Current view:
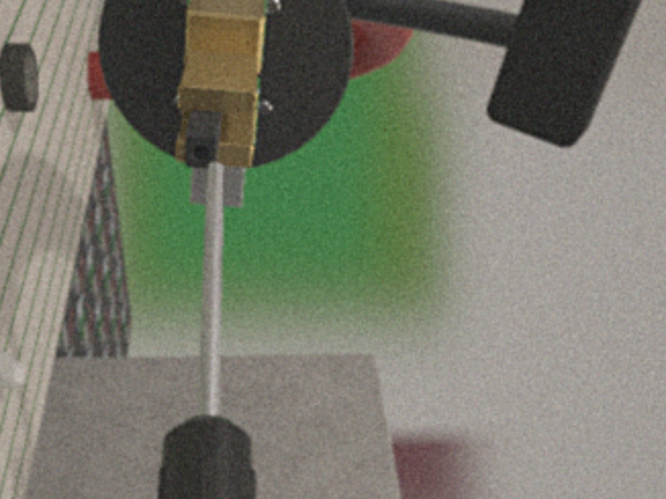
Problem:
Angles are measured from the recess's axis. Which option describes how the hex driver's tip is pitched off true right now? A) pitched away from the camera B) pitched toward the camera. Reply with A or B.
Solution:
B
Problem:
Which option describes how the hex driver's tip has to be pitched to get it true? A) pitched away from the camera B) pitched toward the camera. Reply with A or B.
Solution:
A
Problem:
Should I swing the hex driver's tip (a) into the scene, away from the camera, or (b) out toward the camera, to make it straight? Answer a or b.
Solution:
a
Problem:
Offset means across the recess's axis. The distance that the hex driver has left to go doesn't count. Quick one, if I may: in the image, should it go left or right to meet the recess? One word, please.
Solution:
left
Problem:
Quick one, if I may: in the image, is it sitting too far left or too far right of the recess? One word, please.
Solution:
right
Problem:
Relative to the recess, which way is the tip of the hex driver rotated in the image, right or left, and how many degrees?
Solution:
Left, 4 degrees
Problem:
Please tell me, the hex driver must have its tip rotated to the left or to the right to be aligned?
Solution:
To the right.
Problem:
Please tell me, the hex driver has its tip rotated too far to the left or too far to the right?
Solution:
Too far to the left.
